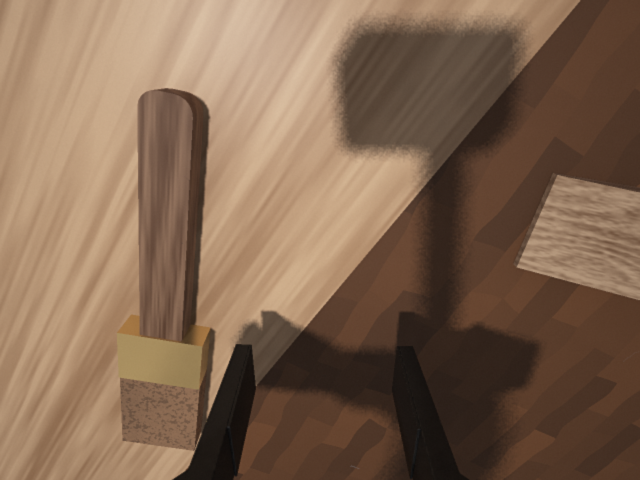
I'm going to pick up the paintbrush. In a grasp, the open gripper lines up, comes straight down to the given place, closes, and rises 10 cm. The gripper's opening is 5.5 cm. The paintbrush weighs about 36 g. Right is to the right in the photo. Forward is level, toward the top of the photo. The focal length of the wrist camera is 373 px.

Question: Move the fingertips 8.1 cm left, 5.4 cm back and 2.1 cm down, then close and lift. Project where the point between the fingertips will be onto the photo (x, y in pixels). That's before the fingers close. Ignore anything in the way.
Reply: (163, 417)

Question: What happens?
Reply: It's held firmly, and lifts cleanly.

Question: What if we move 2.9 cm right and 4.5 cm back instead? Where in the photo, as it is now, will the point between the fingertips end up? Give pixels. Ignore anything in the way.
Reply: (389, 446)

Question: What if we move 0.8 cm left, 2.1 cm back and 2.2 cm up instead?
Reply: (301, 454)

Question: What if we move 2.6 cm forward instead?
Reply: (324, 313)

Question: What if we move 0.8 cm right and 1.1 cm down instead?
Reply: (342, 348)

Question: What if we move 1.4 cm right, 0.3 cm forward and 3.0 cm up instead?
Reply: (368, 430)
